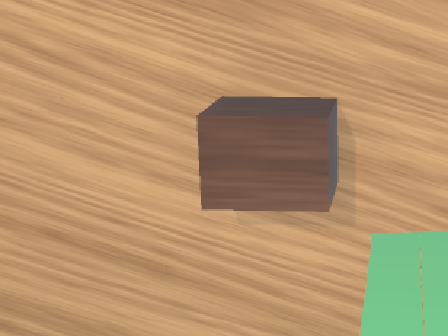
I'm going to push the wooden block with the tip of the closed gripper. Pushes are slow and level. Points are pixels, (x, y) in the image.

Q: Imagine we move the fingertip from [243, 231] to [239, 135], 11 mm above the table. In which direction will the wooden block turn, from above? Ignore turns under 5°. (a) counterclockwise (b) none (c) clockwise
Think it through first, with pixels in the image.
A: In the image, it goes mostly up.
The center of mass is at [272, 151]. Projected to the push's height, it's at [276, 146].
The push's line passes left of the center of mass.
Pushing up, left of the center of mass, turns it clockwise.
Answer: c
